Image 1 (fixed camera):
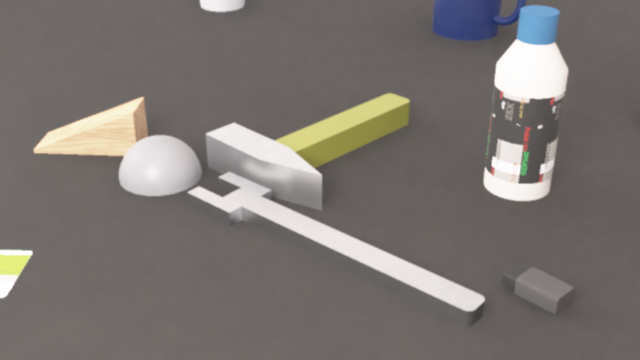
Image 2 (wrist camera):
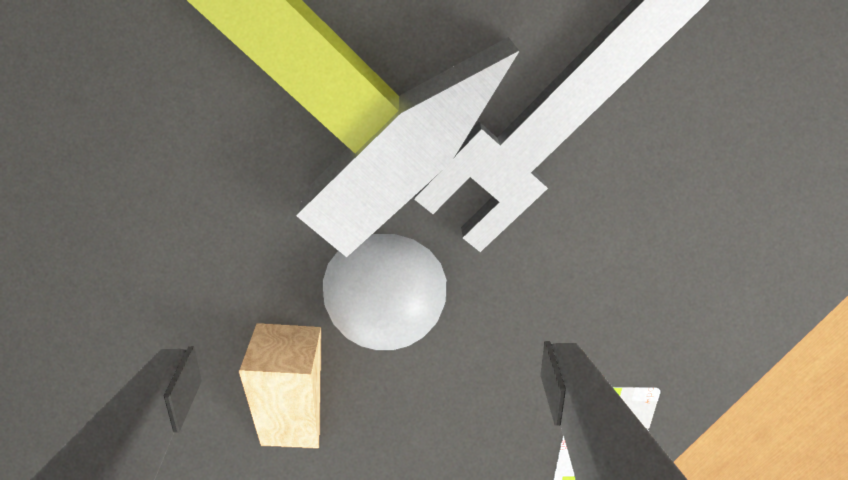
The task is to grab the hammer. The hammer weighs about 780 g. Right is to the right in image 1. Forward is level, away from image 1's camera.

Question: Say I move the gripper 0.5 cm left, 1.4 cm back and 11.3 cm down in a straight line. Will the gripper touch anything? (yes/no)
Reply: no
